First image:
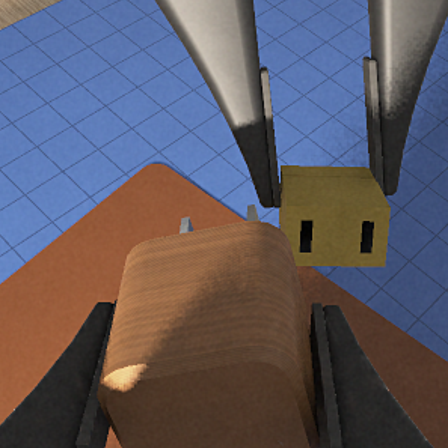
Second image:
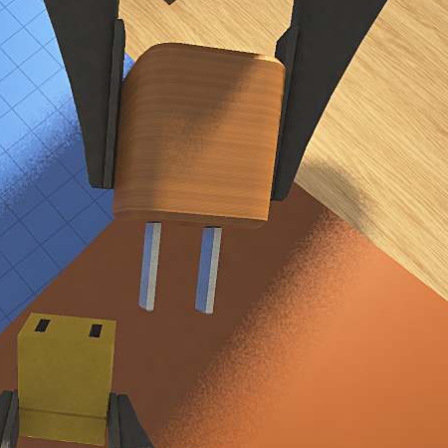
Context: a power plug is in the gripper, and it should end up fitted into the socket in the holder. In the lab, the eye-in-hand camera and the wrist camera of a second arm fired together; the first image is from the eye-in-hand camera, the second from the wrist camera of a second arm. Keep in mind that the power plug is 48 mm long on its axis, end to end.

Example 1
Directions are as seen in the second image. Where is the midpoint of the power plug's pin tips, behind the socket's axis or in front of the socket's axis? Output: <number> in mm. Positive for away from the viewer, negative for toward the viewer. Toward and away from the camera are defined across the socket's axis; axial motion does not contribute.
-7.4
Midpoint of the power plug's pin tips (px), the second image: (174,310)
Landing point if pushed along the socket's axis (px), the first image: (223,205)
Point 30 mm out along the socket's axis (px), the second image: (73,199)
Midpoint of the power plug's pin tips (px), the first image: (222,223)
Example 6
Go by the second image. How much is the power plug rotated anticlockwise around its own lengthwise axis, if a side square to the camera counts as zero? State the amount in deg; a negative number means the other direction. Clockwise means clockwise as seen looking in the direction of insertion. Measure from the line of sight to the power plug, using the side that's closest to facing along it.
19
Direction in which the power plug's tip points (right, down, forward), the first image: [-0.03, -0.55, 0.84]
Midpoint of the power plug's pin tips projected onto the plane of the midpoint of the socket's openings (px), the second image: (169,350)
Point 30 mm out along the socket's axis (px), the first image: (357,306)
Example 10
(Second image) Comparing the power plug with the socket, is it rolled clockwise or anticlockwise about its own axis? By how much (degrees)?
Anticlockwise, 15°
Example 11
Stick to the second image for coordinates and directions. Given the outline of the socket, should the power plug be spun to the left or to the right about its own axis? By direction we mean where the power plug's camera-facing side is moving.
Left
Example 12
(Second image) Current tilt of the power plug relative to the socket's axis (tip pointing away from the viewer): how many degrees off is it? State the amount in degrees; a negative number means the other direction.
-14
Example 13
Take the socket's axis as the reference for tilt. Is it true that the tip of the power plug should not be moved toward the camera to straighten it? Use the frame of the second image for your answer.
Yes
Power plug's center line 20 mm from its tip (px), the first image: (218,293)
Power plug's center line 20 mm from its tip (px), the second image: (184,214)
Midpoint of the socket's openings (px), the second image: (69,327)
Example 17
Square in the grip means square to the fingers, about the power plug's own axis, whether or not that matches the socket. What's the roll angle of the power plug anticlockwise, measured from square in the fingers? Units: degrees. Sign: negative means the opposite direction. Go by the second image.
14
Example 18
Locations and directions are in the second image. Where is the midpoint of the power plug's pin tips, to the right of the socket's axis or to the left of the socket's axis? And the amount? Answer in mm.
Right, 23.2 mm
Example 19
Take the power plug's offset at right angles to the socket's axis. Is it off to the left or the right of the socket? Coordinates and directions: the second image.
right
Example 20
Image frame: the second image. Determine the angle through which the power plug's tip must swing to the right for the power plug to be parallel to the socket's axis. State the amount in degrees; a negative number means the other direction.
0
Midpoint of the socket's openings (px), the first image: (336,236)
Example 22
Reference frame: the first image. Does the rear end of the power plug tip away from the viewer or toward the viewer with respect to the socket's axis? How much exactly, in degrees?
Away, 14°
